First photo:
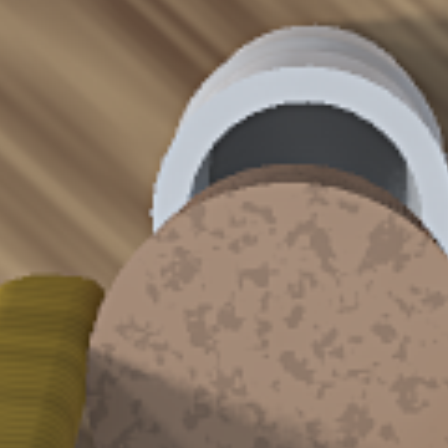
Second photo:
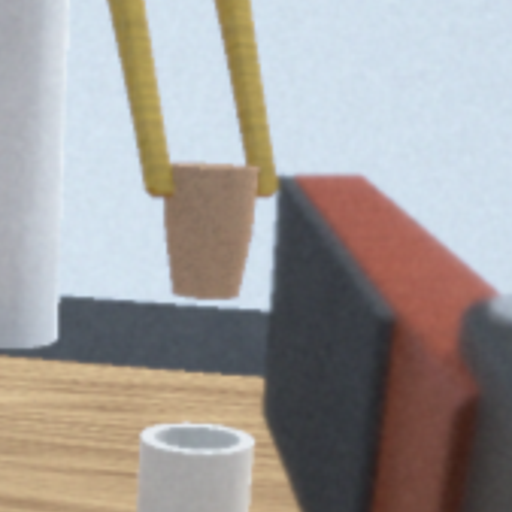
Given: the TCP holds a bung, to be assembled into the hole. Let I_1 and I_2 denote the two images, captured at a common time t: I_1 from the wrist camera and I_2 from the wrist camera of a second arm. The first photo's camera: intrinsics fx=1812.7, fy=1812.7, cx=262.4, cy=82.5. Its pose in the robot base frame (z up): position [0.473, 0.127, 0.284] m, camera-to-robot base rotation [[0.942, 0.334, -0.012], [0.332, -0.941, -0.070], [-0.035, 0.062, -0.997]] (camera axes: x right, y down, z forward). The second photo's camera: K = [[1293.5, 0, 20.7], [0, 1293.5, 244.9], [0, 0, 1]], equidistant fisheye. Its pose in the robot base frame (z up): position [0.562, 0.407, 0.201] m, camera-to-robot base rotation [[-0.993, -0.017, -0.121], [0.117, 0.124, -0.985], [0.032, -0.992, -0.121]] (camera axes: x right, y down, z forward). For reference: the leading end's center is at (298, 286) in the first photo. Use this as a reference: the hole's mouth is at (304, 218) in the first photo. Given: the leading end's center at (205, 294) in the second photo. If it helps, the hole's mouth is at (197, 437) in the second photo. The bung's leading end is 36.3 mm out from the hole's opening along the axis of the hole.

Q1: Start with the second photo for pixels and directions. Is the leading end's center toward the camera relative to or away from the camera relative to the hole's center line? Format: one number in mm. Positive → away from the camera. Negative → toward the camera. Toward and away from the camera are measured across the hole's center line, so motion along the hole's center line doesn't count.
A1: 0

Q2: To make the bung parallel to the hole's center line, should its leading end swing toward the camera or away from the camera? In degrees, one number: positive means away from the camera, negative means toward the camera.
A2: 0
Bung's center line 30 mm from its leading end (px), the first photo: (290, 380)
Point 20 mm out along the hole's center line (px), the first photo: (301, 251)
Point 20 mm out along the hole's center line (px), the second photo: (202, 359)
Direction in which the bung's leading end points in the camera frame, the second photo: [-0.03, 0.99, 0.12]
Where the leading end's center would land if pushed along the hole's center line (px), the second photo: (197, 437)
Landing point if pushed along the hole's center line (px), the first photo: (304, 219)

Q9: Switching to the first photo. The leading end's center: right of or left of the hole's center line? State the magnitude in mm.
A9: 0 mm
